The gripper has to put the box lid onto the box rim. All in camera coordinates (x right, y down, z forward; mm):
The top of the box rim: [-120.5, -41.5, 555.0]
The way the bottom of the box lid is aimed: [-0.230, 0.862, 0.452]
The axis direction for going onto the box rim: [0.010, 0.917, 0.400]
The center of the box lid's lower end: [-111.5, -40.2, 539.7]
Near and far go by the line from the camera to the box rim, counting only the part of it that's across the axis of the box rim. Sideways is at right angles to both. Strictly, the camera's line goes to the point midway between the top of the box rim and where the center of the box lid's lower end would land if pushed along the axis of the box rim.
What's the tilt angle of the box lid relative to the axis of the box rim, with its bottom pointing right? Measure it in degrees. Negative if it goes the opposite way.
-13
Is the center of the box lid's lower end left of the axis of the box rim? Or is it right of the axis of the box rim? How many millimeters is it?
Right, 5.5 mm
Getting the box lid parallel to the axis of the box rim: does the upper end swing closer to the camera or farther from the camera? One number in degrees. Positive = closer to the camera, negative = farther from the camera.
-7
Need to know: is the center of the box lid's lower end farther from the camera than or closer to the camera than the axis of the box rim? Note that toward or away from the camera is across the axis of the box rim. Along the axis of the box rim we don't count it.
Closer
